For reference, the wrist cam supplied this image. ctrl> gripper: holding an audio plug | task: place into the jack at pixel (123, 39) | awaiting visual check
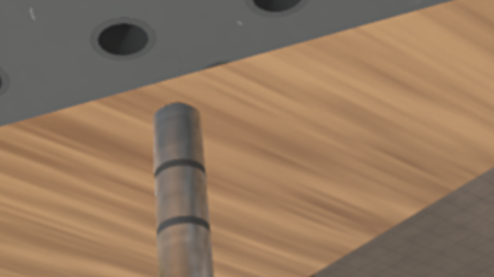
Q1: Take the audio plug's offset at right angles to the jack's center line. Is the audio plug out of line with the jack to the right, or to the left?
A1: right
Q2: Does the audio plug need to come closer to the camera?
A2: Yes.
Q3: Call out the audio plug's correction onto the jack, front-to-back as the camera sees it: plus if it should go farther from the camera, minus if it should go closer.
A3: -6.4 mm
